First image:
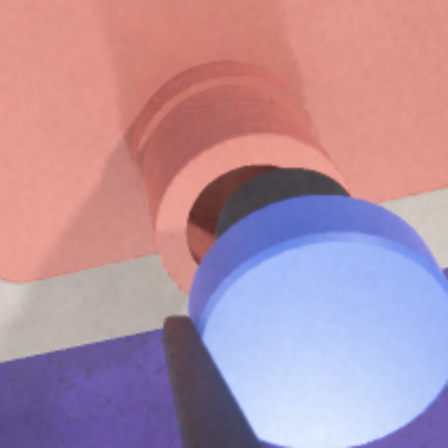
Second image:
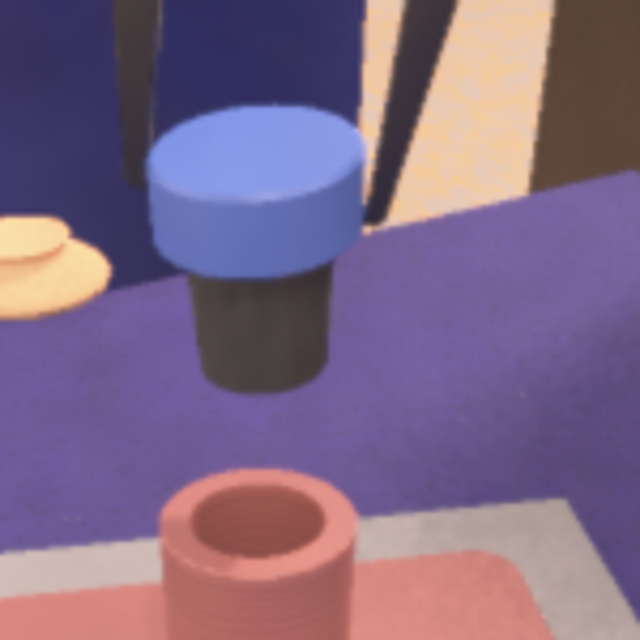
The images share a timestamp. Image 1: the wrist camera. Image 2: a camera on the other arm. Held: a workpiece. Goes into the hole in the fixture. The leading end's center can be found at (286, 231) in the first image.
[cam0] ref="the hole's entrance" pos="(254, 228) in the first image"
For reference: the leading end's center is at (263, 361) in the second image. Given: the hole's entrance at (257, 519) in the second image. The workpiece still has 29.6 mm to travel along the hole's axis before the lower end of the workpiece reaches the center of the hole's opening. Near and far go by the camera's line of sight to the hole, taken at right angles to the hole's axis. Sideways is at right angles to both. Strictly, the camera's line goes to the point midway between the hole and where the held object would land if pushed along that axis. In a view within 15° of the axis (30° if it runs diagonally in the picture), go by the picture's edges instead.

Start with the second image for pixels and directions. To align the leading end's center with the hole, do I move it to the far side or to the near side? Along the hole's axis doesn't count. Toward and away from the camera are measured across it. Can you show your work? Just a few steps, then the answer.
The second image: leading end at (263, 361), hole at (257, 519)
The first image: leading end at (286, 231), hole at (254, 228)
Let g be the gap along the axis, d the offset away from the second image's camera, and s the offset to the right in the second image
s ≈ 1.2 mm
In the second image it looks 30.9 mm out along the axis: 0.84 g + 0.54 d = 30.9
In the first image it looks 2.9 mm out along the axis: 0.4 g - 0.86 d + 0.31 s = 2.9
Solving: g = 29.8 mm, d = 10.9 mm
Final answer: near side
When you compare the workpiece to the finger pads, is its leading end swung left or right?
right
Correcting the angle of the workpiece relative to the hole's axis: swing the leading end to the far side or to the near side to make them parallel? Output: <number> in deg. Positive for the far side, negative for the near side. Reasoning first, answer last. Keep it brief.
If it were straight, the workpiece would be seen about 64° from end-on
It's seen about 60° from end-on
Its back end leans 64 - 60 = 4° to the near side, so its leading end points to the far side
Final answer: -4
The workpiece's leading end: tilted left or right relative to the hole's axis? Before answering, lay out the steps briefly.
Leading end at (263, 361)
30 mm back along its center line: (257, 211)
If it were straight, that would be at (264, 206)
The difference has a component of 6.6 px left
At about 5.47 px/mm, that's 6.6 / 5.47 = 1.2 mm
Its back end leans asin(1.2 / 30) = 2° that way, so its leading end points right
Final answer: right
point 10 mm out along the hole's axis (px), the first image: (262, 246)
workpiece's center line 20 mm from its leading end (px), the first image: (303, 283)
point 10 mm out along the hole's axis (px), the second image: (257, 477)
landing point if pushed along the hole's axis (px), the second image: (263, 491)
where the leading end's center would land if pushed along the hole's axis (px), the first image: (259, 179)
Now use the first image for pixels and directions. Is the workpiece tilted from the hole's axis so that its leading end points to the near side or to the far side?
near side
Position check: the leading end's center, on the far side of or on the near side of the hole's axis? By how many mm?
9.8 mm to the near side
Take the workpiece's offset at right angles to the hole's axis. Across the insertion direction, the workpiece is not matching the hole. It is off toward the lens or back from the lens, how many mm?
Toward the lens, 9.8 mm.
